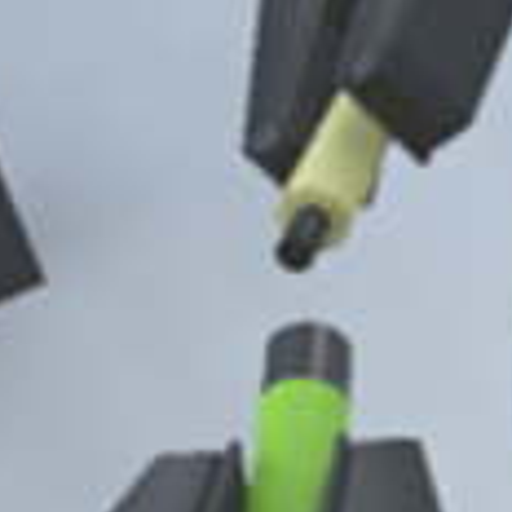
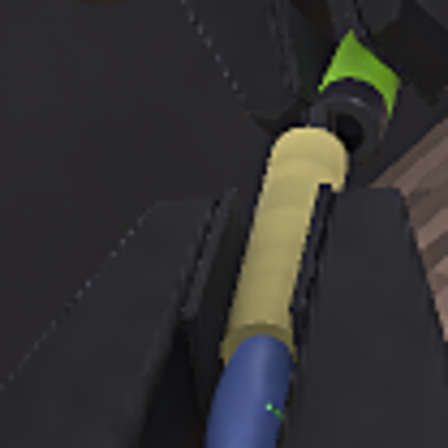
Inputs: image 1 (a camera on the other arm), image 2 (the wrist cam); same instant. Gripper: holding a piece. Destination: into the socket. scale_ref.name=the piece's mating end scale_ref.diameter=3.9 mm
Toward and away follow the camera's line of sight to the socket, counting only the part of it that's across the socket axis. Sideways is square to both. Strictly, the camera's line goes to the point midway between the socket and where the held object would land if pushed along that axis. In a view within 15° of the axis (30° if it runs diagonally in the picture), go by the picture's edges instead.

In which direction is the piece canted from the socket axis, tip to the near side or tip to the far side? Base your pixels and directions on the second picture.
Near side
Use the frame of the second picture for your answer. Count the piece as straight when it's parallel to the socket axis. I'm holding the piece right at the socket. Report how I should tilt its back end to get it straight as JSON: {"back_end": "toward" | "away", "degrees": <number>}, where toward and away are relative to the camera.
{"back_end": "toward", "degrees": 14}
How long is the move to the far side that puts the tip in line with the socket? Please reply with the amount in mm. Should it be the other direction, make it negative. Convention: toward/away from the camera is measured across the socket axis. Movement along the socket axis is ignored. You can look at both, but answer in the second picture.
3
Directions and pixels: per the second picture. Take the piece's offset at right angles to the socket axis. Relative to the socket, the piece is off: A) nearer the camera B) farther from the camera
A
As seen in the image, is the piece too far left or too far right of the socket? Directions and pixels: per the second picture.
Too far left
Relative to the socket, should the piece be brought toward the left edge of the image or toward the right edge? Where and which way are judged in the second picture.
It should be brought toward the right edge.
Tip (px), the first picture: (293, 256)
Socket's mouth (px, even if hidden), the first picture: (309, 349)
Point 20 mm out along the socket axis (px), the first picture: (323, 205)
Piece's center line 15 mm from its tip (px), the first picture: (335, 177)
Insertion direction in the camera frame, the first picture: [0.04, 0.66, -0.75]
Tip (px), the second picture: (317, 122)
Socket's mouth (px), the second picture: (342, 134)
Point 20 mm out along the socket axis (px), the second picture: (317, 197)
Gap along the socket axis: 9 mm
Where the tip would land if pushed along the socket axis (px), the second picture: (328, 98)
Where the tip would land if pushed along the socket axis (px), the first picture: (286, 321)
